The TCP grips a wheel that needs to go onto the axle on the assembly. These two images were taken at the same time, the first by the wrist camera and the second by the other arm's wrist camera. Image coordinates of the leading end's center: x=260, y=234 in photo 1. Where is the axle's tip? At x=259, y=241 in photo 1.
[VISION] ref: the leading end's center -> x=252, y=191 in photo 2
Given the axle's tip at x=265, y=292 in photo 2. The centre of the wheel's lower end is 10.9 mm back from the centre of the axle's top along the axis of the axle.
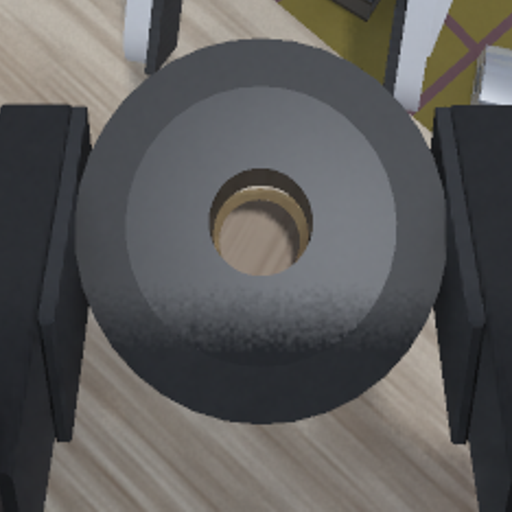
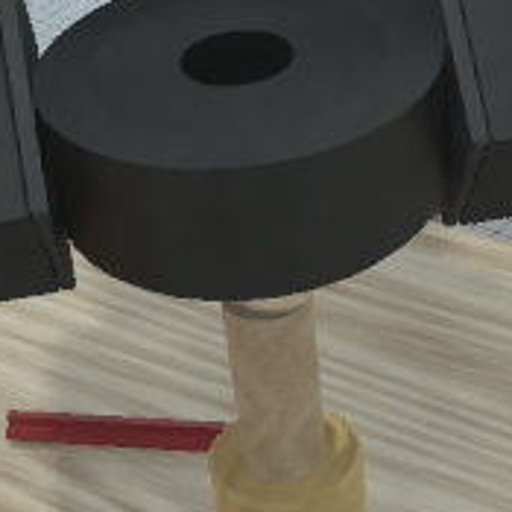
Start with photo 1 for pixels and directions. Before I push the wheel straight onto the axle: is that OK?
Yes. It's lined up and straight, so push it straight on.
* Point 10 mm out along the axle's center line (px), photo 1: x=259, y=232
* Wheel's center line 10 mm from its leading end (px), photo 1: x=260, y=224
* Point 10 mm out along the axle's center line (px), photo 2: x=255, y=200
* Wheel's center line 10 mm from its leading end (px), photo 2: x=240, y=87
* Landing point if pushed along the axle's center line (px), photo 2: x=264, y=290
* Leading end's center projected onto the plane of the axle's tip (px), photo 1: x=260, y=243

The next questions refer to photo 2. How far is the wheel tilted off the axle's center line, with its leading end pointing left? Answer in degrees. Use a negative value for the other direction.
-0.1
